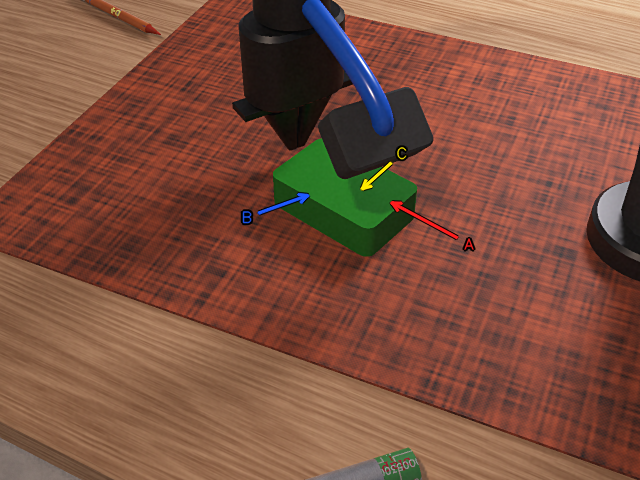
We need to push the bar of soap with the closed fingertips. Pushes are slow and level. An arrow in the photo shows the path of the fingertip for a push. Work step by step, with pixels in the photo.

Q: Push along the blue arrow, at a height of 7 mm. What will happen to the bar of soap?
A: Center of mass: [343, 194]
Path: [259, 212] to [307, 195]
Looking along the push, its line passes 19 mm left of the center of mass.
Pushing on the left turns it clockwise.
Answer: It slides, and turns clockwise by about 25° (seen from above).
